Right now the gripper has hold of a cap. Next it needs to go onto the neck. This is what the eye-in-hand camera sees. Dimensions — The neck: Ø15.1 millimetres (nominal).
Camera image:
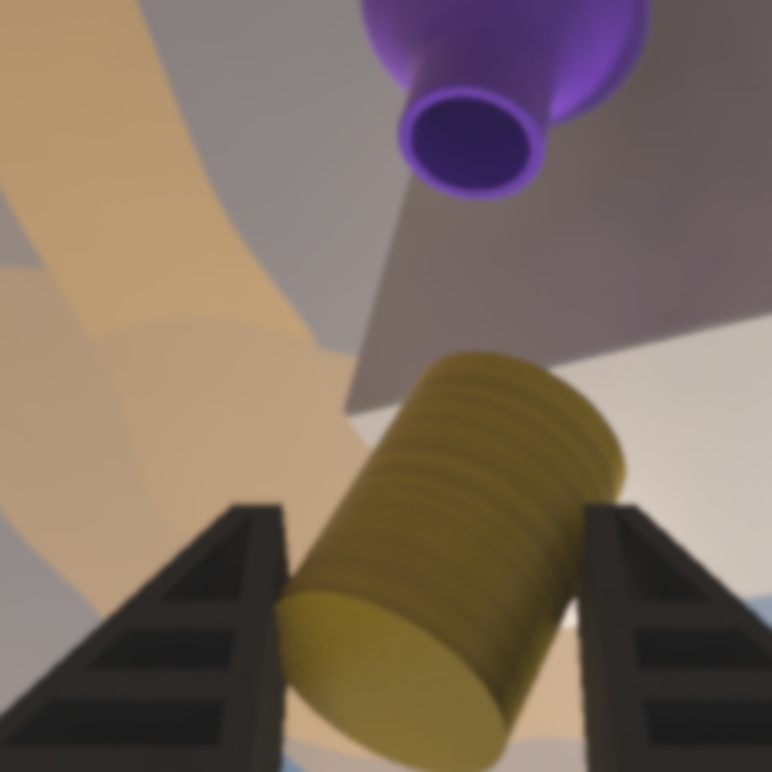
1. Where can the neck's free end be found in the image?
(469, 145)
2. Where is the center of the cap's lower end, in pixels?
(518, 436)
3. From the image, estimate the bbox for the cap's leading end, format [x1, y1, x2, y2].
[415, 348, 627, 519]
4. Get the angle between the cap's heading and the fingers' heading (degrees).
25 deg
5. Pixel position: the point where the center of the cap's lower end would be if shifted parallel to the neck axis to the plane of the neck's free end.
(558, 191)
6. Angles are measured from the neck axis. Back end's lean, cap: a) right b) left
b
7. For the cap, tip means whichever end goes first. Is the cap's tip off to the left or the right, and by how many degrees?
The right, 15°
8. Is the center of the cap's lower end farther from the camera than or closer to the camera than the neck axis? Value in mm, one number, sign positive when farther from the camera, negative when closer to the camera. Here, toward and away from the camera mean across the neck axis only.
4
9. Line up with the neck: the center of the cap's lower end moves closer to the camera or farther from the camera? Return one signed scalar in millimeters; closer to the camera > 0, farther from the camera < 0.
4
